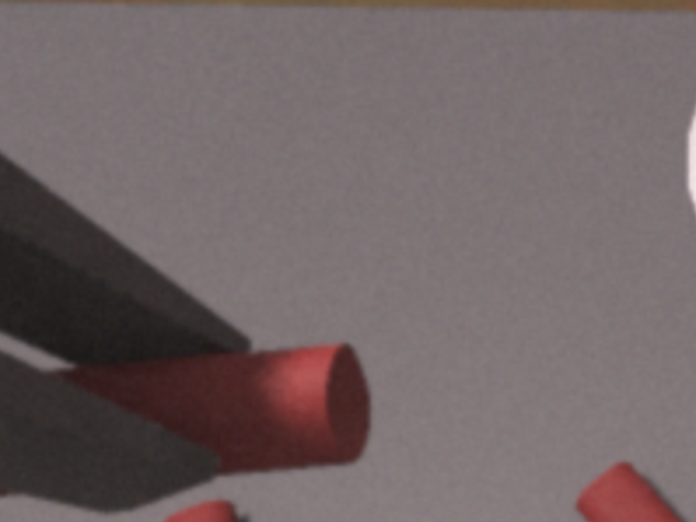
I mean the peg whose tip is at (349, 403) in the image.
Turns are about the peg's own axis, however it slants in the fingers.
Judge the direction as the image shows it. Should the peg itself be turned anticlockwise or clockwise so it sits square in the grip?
anticlockwise
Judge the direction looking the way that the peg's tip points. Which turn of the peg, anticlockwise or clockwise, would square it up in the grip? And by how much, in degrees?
clockwise, 15°
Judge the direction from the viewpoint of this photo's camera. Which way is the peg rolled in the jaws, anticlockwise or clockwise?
clockwise
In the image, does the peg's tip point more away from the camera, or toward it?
toward
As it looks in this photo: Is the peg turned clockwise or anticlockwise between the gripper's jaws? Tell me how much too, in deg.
clockwise, 15°
